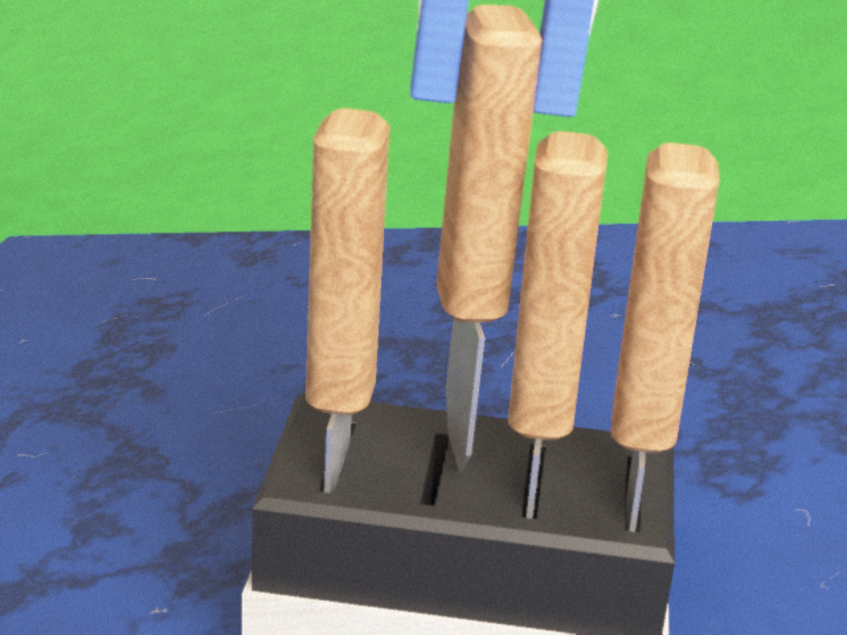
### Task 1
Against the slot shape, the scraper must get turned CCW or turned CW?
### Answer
CW
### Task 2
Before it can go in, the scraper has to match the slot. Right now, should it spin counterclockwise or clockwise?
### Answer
clockwise
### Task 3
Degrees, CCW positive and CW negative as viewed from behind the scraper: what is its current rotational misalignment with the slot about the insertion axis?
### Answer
16°
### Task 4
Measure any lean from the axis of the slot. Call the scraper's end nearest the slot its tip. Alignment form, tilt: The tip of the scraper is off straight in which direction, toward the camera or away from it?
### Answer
The tip is off straight by 2° away from the camera.
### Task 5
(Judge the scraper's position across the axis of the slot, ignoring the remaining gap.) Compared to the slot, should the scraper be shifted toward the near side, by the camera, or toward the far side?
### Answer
Toward the near side, 6.0 mm.
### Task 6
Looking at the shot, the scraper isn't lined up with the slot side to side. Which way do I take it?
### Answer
Left
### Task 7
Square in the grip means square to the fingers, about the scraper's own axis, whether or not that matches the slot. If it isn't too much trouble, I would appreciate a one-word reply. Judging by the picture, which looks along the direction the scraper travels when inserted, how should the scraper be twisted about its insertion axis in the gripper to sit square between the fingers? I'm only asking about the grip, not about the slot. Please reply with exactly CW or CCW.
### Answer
CW
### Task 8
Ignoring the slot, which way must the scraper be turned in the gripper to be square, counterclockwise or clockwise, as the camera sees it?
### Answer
It must be turned clockwise in the gripper.
